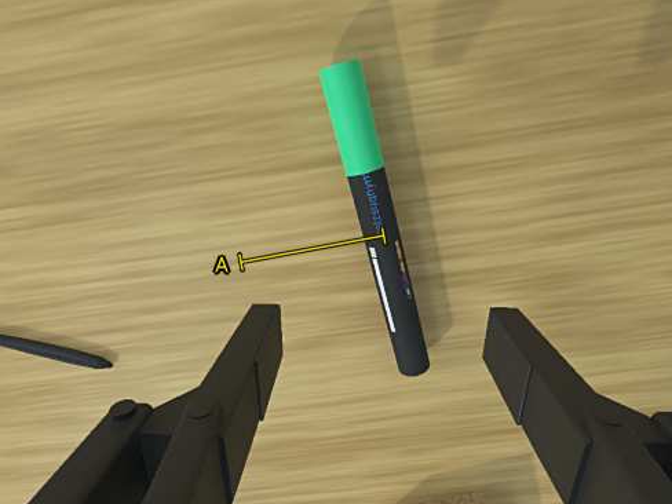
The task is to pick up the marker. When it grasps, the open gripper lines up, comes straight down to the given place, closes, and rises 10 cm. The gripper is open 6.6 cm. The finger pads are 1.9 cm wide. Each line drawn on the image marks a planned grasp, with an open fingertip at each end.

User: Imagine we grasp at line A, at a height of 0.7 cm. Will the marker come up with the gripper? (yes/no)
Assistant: no
